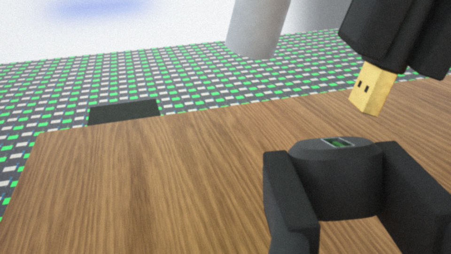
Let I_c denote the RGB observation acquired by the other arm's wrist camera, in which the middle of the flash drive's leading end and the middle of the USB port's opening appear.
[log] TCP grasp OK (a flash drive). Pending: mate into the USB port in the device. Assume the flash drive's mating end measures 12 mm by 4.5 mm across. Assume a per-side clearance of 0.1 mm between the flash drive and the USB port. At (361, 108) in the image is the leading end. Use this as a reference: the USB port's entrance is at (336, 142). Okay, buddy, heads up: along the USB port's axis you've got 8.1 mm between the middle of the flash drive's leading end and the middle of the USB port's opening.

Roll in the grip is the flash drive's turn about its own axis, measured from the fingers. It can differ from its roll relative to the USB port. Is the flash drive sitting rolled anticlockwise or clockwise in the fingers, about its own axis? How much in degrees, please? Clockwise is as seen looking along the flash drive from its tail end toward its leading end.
0°
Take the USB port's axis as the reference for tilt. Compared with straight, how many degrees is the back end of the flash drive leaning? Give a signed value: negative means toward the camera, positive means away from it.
-5°
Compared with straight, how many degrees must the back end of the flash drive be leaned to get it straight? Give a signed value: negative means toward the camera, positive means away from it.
+5°
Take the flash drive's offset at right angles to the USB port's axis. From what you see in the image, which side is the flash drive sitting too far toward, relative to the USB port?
The right
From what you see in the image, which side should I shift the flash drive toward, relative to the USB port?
The left
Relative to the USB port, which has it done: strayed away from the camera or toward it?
away
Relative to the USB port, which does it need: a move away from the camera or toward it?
toward
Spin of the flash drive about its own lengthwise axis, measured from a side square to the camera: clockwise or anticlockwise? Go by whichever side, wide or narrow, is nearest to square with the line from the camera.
Anticlockwise
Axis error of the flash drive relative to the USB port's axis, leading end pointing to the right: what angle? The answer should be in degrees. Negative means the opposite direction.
-24
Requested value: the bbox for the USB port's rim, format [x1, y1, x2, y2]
[321, 137, 354, 147]
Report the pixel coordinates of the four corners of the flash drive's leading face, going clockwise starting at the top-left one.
(347, 99), (361, 104), (377, 118), (361, 113)
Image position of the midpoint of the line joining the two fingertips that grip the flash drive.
(385, 56)
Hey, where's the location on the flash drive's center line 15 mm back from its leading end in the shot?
(386, 55)
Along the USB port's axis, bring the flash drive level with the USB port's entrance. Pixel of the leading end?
(362, 137)
